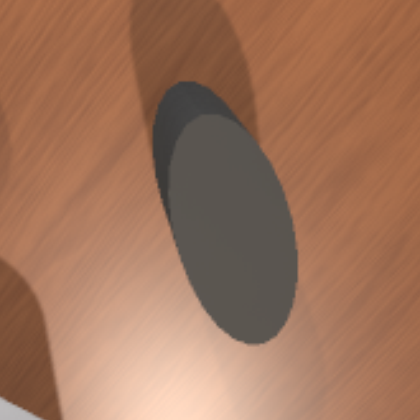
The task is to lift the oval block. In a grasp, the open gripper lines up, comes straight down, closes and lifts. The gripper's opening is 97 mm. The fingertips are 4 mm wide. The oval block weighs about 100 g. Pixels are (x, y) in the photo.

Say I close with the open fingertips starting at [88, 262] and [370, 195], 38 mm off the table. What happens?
It's held firmly, and lifts cleanly.
